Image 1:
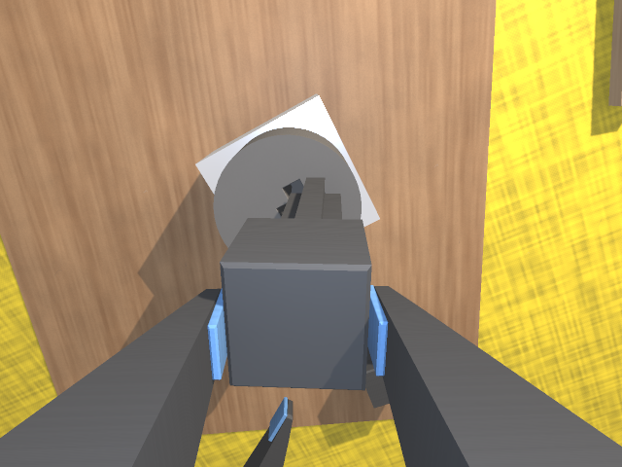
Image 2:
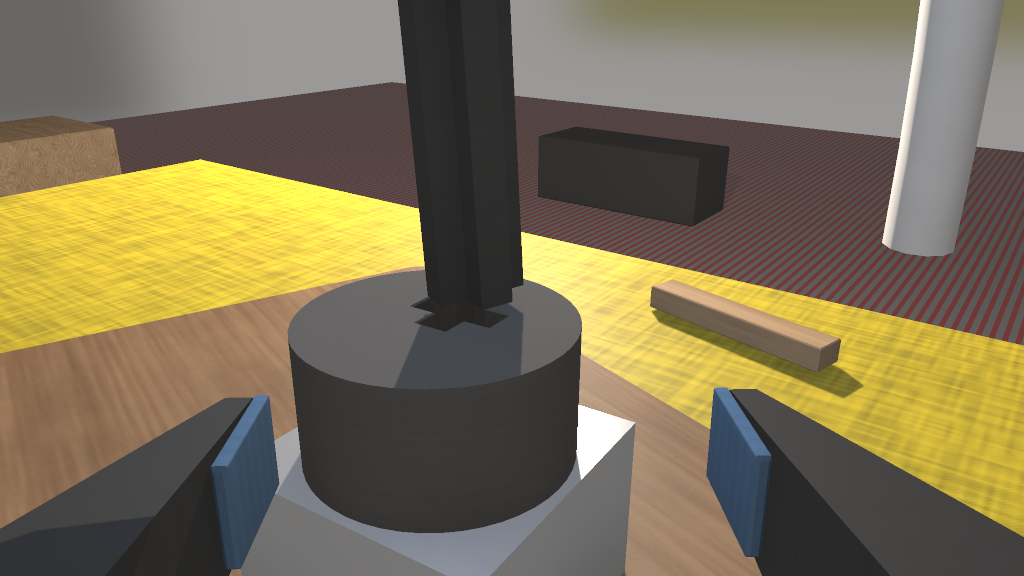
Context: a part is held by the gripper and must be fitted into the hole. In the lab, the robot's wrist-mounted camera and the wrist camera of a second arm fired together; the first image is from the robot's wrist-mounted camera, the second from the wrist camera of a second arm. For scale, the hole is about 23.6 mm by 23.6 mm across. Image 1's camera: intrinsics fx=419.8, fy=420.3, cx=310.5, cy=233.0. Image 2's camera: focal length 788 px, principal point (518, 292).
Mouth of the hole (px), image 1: (302, 205)
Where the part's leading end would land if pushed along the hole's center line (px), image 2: (476, 302)
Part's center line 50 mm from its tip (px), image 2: (461, 90)
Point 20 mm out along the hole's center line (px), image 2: (458, 233)

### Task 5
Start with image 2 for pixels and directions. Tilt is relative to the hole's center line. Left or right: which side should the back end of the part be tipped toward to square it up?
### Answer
Right

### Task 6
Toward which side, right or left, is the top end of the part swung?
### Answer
left
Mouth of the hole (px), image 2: (459, 310)
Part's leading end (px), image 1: (315, 202)
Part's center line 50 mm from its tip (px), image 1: (309, 240)
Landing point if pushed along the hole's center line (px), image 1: (315, 200)

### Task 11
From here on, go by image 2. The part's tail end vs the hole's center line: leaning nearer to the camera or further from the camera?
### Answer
Nearer

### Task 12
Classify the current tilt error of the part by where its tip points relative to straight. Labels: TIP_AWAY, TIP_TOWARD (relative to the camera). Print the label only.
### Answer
TIP_AWAY
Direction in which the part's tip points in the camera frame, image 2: [0.05, 0.91, 0.41]

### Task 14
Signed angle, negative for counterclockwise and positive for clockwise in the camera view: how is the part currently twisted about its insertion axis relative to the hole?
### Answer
28°

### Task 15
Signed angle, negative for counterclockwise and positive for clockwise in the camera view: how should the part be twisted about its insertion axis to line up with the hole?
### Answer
-28°
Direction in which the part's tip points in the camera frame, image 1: [0.05, -0.34, 0.94]

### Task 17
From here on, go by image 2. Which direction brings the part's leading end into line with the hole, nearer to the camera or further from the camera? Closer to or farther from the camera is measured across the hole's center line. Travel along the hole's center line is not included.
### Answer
Nearer

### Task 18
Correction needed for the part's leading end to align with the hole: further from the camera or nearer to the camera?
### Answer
Nearer
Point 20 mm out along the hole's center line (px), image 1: (302, 218)
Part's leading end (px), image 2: (476, 290)
